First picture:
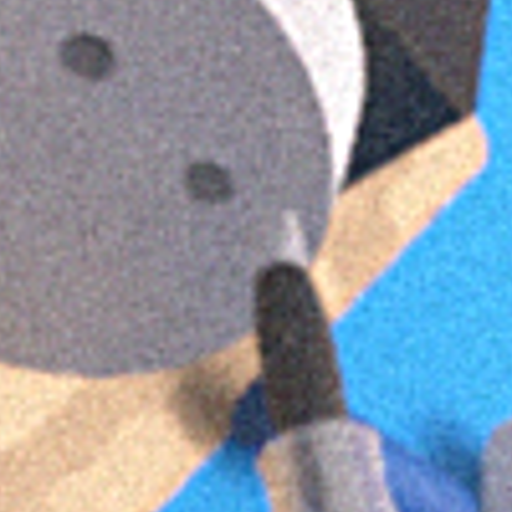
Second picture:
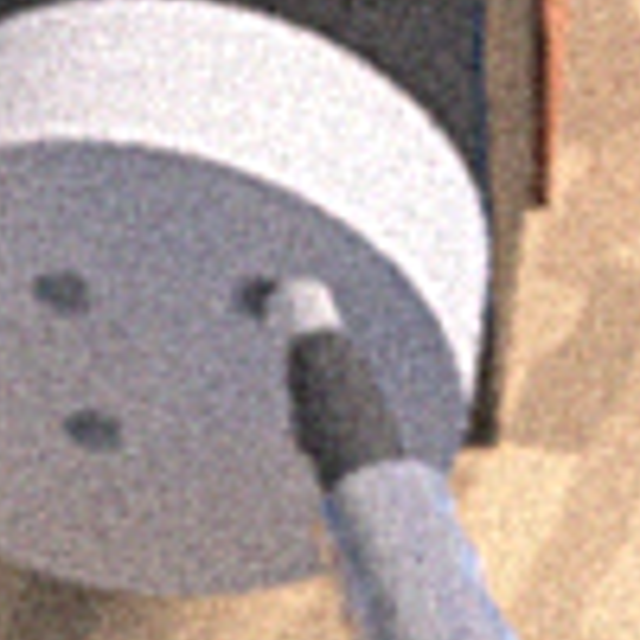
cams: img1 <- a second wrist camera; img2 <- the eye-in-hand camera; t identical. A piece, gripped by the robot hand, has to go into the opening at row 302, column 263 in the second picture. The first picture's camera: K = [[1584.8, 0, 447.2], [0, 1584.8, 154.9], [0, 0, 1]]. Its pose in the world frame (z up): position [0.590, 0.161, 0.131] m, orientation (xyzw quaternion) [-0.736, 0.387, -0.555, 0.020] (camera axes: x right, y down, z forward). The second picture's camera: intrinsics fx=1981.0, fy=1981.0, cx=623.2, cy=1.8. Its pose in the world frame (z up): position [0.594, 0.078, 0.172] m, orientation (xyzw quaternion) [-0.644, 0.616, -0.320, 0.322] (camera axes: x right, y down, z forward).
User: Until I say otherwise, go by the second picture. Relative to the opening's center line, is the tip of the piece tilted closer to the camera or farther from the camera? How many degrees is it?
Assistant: farther, 12°
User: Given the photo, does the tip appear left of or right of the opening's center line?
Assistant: right
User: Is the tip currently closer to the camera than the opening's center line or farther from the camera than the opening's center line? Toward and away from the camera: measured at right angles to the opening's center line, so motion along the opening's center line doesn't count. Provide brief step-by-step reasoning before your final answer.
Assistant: The second picture: tip at [296, 304], opening at [263, 302]
The first picture: tip at [270, 223], opening at [207, 184]
Let g be the gap along the axis, d the offset away from the second picture's camera, and s the offset to the right in the second picture
s ≈ 2.6 mm
In the second picture it looks -0.4 mm out along the axis: 0.72 g + 0.69 d - 0.01 s = -0.4
In the first picture it looks 6.8 mm across the axis (right is positive): -0.73 d + 0.68 s = 6.8
Solving: g = 6.1 mm, d = -6.9 mm
So: closer
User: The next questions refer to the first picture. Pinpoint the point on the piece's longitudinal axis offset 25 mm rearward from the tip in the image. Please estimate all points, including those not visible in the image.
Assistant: [318, 450]
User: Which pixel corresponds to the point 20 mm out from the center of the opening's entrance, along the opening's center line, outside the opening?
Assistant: [158, 313]
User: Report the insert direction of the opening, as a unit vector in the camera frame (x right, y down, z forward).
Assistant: [0.09, -0.55, 0.83]
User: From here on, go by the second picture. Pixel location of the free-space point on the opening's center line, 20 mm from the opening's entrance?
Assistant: [216, 485]
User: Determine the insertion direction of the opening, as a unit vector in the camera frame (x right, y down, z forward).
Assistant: [0.04, -0.59, 0.81]
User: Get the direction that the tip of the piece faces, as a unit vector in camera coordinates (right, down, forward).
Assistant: [-0.37, -0.48, 0.80]
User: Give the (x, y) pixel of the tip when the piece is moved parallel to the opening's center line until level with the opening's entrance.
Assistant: [308, 252]
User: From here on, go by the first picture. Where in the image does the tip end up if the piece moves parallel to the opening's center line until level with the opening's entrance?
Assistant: [281, 187]
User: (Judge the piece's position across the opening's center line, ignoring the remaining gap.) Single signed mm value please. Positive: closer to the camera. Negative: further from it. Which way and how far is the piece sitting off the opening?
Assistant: 2.5
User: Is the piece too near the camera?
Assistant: Yes
